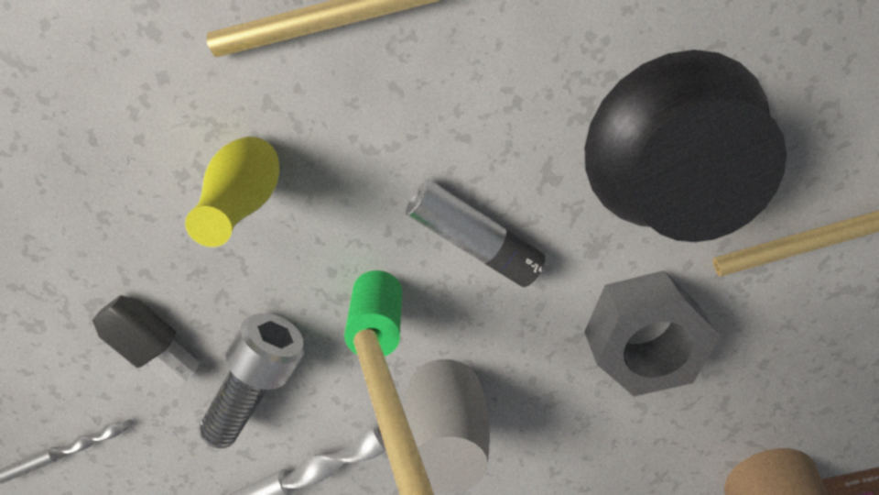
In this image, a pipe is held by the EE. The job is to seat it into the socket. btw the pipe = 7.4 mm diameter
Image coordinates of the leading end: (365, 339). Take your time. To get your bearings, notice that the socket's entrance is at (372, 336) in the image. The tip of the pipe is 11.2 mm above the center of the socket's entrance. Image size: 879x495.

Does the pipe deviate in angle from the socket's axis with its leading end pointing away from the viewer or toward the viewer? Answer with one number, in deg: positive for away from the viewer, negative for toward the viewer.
+4
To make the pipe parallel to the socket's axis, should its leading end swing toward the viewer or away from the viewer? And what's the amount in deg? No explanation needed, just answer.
4 deg toward
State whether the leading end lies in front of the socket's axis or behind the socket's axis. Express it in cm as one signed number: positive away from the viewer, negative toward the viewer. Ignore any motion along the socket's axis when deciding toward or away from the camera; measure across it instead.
-0.71
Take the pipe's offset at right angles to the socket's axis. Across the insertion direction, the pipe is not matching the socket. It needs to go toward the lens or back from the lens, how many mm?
Back from the lens, 7.1 mm.
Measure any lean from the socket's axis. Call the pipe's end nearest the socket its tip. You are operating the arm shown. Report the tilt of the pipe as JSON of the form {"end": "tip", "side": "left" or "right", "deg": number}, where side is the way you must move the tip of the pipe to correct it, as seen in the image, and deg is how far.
{"end": "tip", "side": "right", "deg": 15}
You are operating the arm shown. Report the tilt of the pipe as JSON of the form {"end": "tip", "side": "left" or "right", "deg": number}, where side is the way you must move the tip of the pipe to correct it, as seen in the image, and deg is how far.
{"end": "tip", "side": "right", "deg": 15}
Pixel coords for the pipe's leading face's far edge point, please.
(364, 349)
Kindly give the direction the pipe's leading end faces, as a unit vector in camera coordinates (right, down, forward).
[-0.29, -0.43, 0.86]
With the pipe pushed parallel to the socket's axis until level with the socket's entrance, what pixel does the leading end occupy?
(368, 318)
